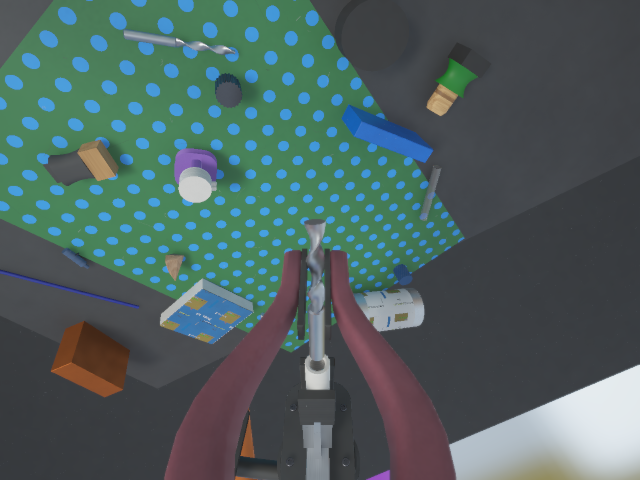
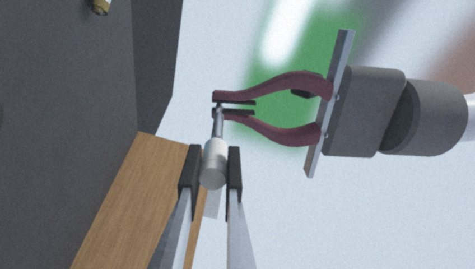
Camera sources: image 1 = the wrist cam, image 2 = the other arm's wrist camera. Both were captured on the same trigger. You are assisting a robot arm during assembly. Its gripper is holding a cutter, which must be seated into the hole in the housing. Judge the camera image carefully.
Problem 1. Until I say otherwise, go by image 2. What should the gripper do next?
It's lined up and straight, so push it straight in.
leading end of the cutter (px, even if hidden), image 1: x=317, y=355
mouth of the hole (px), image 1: x=317, y=362
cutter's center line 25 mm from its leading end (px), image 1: x=316, y=324
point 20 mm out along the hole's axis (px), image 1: x=317, y=340
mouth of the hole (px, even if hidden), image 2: x=215, y=147
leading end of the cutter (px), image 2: x=216, y=140
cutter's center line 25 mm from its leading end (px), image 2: x=218, y=123
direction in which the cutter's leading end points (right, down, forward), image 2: [0.06, 0.48, -0.88]
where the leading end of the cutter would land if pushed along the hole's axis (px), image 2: x=215, y=147
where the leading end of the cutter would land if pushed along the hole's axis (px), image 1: x=317, y=363
